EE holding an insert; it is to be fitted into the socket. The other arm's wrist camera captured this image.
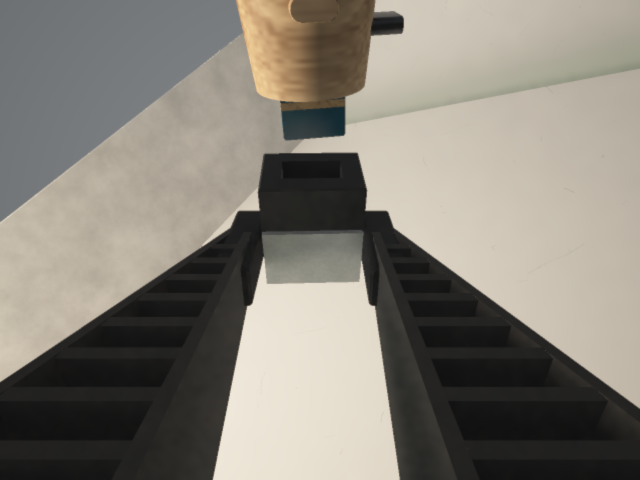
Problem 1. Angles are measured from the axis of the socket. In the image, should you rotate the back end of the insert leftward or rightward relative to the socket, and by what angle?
Rightward, 2.4°

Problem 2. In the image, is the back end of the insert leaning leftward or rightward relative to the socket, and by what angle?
Leftward, 2.4°

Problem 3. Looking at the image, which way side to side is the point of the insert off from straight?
Right

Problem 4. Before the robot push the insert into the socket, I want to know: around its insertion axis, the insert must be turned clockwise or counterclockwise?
Clockwise
